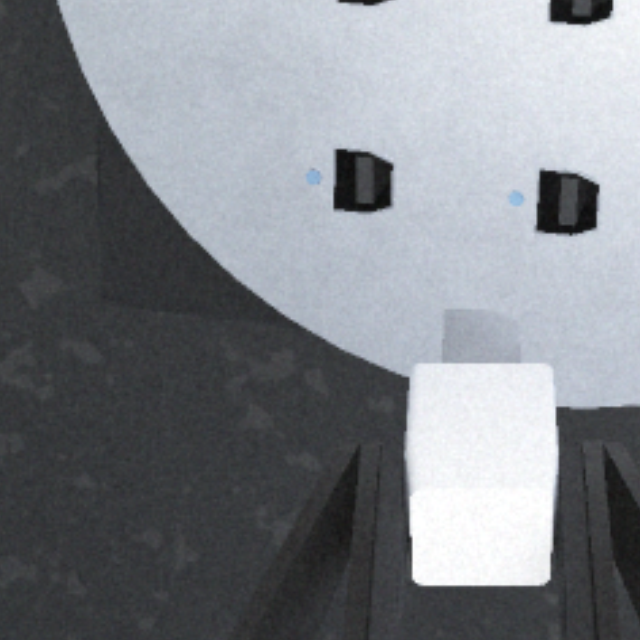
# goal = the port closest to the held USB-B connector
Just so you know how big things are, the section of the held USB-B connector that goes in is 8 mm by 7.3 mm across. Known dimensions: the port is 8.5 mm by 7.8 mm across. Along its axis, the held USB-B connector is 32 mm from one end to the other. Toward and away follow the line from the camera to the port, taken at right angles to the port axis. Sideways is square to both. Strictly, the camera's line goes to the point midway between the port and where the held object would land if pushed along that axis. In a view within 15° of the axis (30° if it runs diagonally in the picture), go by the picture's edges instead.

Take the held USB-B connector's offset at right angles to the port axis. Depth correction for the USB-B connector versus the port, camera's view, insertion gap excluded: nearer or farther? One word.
farther

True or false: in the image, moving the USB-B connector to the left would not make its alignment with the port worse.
False

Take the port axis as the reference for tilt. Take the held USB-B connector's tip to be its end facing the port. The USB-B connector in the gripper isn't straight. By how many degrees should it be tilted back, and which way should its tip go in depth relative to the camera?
2.4°, tip away from the camera

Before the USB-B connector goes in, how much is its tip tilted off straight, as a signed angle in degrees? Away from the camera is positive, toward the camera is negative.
-2.4°

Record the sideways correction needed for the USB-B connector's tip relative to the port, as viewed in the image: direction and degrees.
Right, 12.4°

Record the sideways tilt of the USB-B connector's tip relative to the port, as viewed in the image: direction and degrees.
Left, 12.4°
